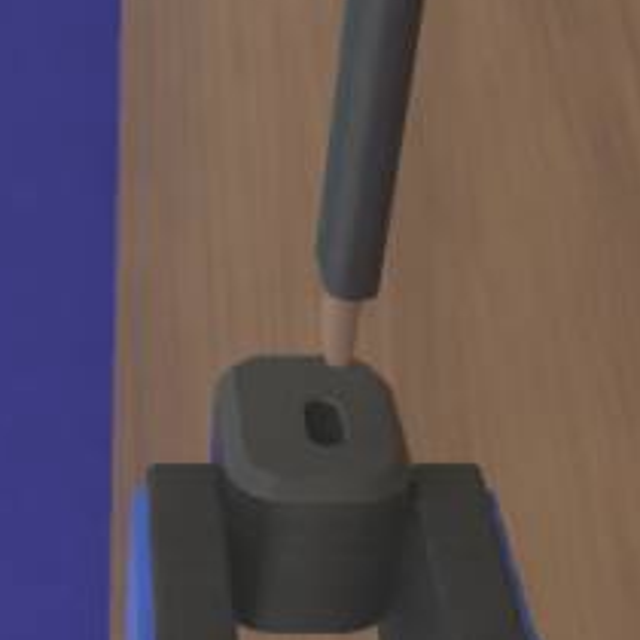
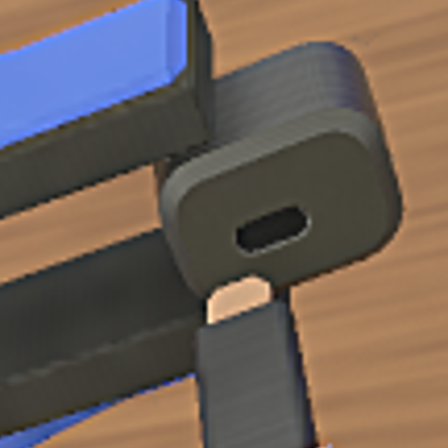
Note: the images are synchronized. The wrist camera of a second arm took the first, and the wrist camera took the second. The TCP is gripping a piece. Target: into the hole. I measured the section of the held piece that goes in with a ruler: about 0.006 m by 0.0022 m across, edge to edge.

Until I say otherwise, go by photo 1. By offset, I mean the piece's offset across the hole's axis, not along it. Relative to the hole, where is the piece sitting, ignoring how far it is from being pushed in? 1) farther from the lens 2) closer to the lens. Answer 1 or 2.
2
